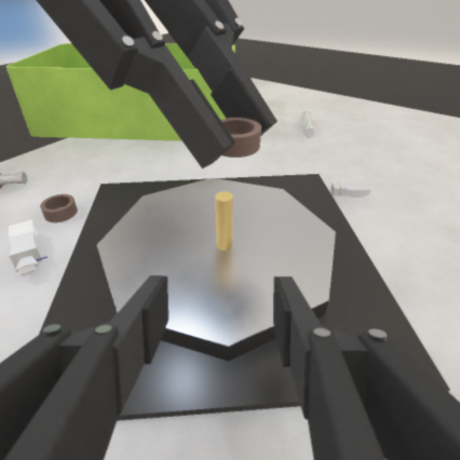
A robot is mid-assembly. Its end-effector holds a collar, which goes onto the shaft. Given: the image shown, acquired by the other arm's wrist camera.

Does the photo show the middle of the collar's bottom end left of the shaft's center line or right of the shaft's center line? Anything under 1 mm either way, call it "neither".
Right
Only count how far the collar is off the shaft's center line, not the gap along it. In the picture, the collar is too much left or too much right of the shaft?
Too much right
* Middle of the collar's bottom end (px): (235, 146)
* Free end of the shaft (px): (224, 196)
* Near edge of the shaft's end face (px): (223, 201)
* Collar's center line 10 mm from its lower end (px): (235, 127)
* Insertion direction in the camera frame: [0.01, 0.81, 0.59]
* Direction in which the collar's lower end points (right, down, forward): [0.01, 0.81, 0.59]
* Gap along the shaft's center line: 30 mm
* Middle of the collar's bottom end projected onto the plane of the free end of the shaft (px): (234, 196)
